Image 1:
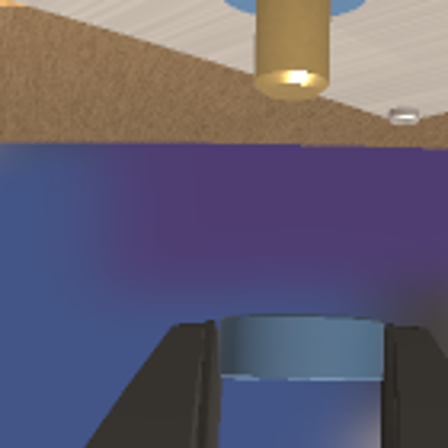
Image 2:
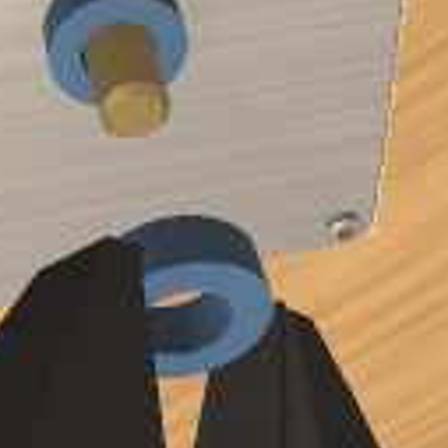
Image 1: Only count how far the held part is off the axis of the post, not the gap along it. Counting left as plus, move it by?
1 mm
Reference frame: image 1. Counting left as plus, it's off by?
-1 mm
